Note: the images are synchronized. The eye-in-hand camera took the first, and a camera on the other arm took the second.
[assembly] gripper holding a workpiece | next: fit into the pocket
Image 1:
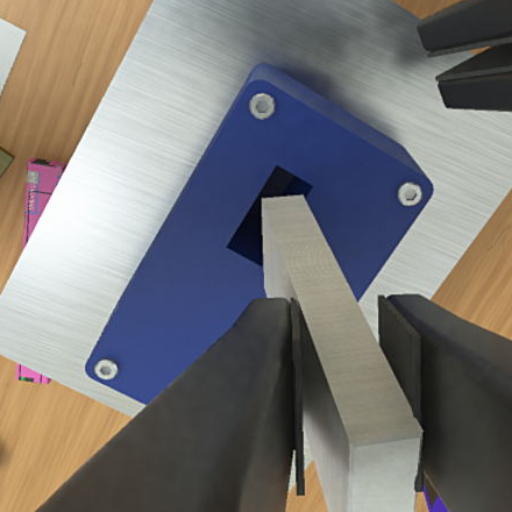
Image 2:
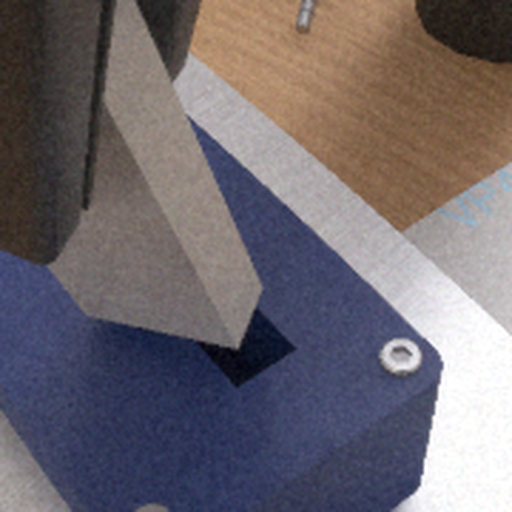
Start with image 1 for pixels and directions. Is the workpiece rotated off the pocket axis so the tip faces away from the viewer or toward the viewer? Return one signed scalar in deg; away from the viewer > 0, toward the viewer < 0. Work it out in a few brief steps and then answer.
Tip at (282, 241)
50 mm back along its center line: (331, 369)
If it were straight, that would be at (283, 346)
The difference has a component of 26.2 px away from the viewer
At about 4.98 px/mm, that's 26.2 / 4.98 = 5.3 mm
Its rear end leans asin(5.3 / 50) = 6° that way, so its tip points toward the viewer
So: -6
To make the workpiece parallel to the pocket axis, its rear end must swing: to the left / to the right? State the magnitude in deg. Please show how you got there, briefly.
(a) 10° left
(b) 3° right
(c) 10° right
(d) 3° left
Tip at (282, 241)
50 mm back along its center line: (331, 369)
If it were straight, that would be at (283, 346)
The difference has a component of 48.5 px to the right
At about 5.66 px/mm, that's 48.5 / 5.66 = 8.6 mm
Its rear end leans asin(8.6 / 50) = 10° that way, so its tip points to the left
So: a
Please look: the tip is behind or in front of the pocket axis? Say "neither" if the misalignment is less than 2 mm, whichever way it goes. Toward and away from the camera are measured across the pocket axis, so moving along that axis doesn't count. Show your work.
Image 1: tip at (282, 241), pocket at (269, 217)
Image 2: tip at (173, 303), pocket at (216, 313)
Let g be the gap along the axis, d the offset away from image 1's camera, and s the offset to the right in image 1
s ≈ 3.5 mm
In image 1 it looks 5.9 mm out along the axis: 0.33 g + 0.94 d - 0.03 s = 5.9
In image 2 it looks 2.4 mm out along the axis: 0.6 g + 0.43 d - 0.67 s = 2.4
Solving: g = 4.4 mm, d = 4.8 mm
So: Behind
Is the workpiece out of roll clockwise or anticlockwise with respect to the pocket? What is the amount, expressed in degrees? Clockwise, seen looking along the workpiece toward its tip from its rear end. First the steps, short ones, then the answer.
Across its tip, its midline runs from (264, 243) to (300, 239)
Matched to the pocket, that would run from (267, 234) to (297, 248)
So it's rolled about 32° anticlockwise
So: Anticlockwise, 32°
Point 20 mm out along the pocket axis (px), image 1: (267, 246)
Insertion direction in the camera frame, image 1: [-0.02, -0.31, 0.95]
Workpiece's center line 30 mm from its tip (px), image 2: (98, 180)
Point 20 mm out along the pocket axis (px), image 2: (201, 223)
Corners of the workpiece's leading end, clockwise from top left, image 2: (115, 264), (259, 292), (236, 346), (91, 315)
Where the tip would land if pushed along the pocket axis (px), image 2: (177, 321)
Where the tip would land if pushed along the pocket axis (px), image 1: (282, 235)
